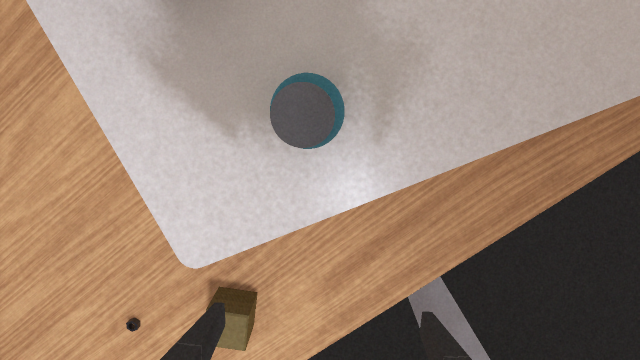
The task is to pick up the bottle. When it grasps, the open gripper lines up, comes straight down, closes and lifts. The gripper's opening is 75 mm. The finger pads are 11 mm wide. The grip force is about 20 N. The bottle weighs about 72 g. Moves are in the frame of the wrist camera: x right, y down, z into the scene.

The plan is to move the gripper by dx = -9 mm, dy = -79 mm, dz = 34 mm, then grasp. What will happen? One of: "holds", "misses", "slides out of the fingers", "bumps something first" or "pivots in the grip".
holds
